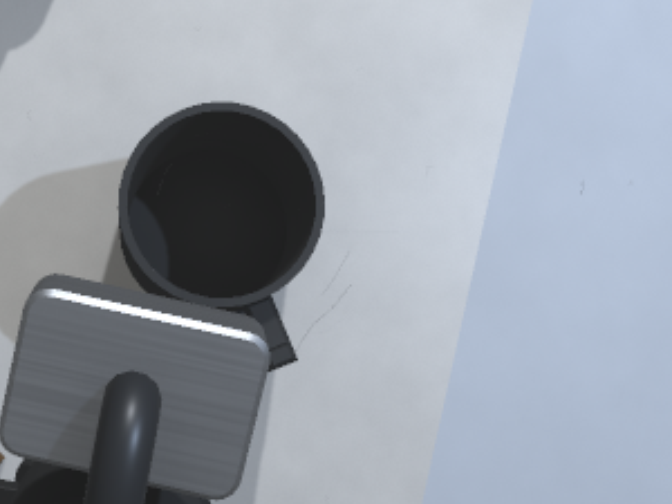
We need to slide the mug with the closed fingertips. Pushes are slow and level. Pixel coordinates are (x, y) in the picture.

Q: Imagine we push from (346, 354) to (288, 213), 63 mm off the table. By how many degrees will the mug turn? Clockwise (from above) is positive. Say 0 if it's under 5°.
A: -22
